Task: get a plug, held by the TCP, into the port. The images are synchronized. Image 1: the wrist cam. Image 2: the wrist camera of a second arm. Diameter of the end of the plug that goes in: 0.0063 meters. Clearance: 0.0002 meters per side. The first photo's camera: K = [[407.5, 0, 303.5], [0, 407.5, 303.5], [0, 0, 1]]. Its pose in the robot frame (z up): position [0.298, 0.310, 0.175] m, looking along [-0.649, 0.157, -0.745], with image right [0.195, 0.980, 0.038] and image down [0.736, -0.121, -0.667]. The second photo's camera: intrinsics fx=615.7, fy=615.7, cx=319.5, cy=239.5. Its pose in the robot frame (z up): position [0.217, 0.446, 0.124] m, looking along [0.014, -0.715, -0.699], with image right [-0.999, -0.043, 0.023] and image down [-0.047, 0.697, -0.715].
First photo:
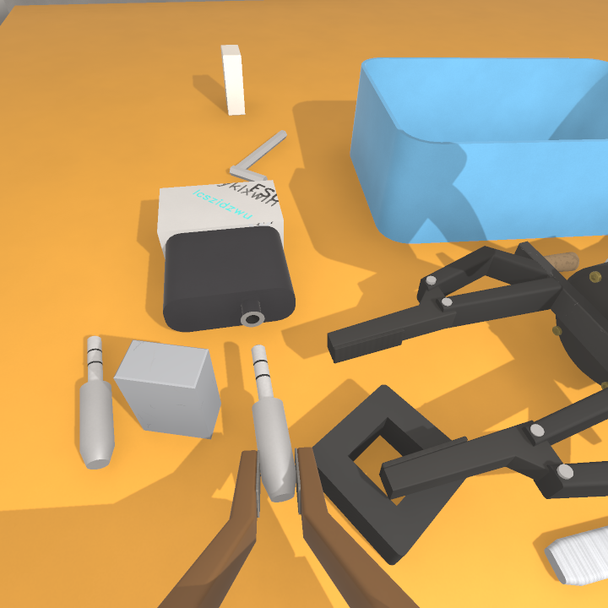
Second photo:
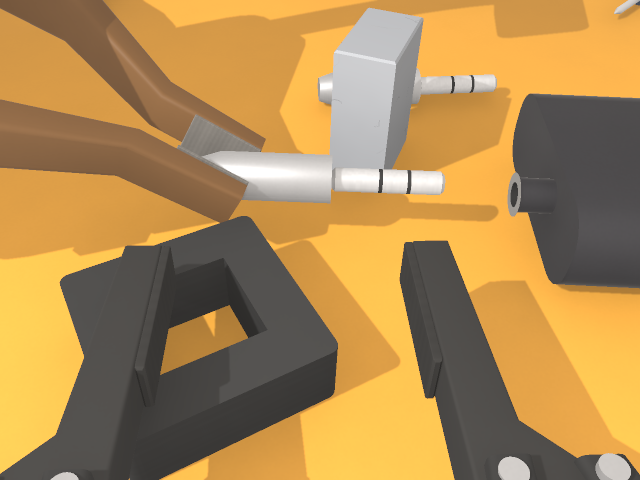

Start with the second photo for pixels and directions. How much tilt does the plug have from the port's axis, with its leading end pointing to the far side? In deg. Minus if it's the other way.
1
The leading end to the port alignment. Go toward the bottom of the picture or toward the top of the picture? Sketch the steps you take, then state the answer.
Leading end at (443,183), port at (514,194)
Gap along the axis ≈ 19.6 mm
Pushed straight in, it lands at (517,186)
Its miss has a component of 8.0 px toward the top of the picture
Scale that way ≈ 3.74 px/mm
Offset = 8.0 / 3.74 = 2.1 mm
Final answer: Down
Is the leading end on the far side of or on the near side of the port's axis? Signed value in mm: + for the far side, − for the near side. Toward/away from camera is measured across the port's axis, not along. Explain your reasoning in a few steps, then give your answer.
The second photo: leading end at (443,183), port at (514,194)
The first photo: leading end at (257,347), port at (252,319)
Let g be the gap along the axis, d the offset away from the second photo's camera, and s the offset downward in the second photo
s ≈ -2.1 mm
In the second photo it looks 18.2 mm out along the axis: 0.96 g + 0.28 d = 18.2
In the first photo it looks 0.5 mm across the axis (right is positive): -0.8 d + 0.6 s = 0.5
Solving: g = 19.6 mm, d = -2.2 mm
Final answer: -2.2
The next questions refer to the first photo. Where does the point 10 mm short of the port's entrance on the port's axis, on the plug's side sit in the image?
(255,335)
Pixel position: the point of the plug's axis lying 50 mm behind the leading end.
(275,453)
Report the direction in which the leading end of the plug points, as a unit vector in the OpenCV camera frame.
[-0.21, -0.73, 0.65]
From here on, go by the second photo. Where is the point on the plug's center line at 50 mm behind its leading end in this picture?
(256,176)
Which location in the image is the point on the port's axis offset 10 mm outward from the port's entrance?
(477,192)
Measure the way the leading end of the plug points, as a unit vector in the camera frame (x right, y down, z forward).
[1.00, 0.04, -0.01]
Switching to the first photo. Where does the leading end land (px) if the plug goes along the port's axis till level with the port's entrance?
(253,315)
